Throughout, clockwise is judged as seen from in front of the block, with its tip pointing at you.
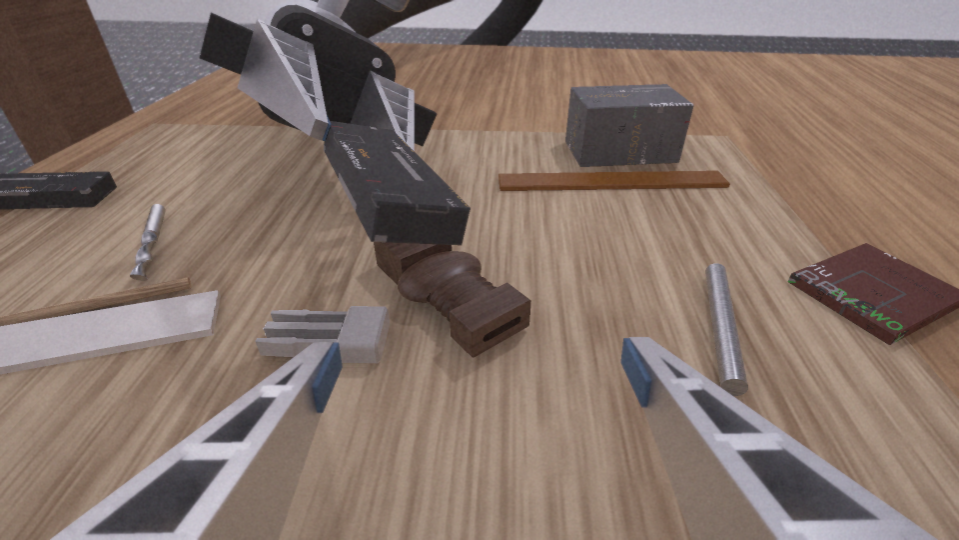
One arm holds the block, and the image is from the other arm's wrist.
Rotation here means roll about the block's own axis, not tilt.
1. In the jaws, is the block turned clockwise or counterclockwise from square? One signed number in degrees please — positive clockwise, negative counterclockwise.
-13
